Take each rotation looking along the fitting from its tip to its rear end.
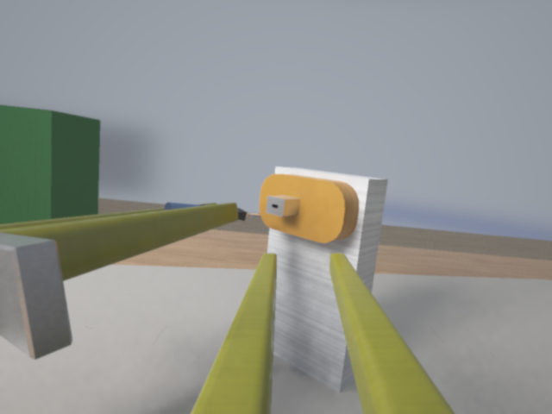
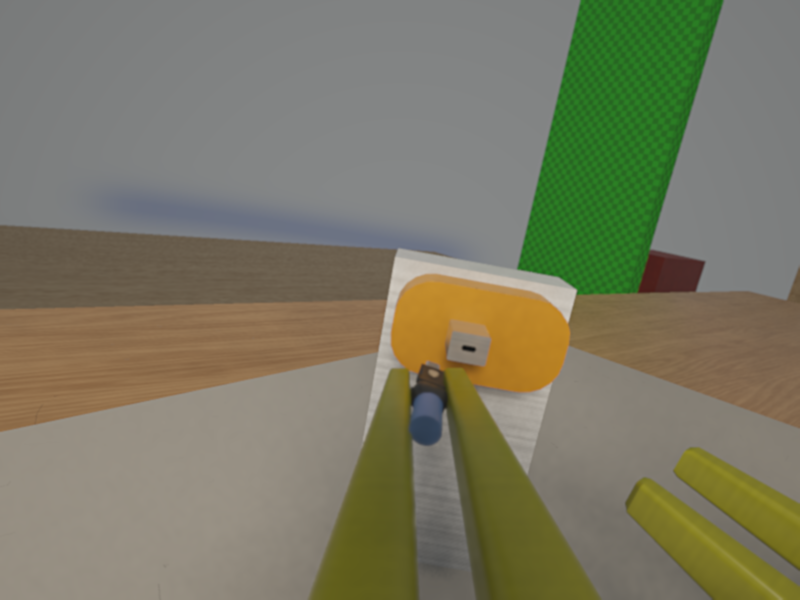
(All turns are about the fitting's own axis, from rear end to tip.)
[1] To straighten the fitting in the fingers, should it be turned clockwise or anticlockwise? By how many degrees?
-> Clockwise, 19°
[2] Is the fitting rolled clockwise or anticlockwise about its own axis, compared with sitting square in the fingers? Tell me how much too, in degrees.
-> Anticlockwise, 19°
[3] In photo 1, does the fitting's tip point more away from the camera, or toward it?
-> Away
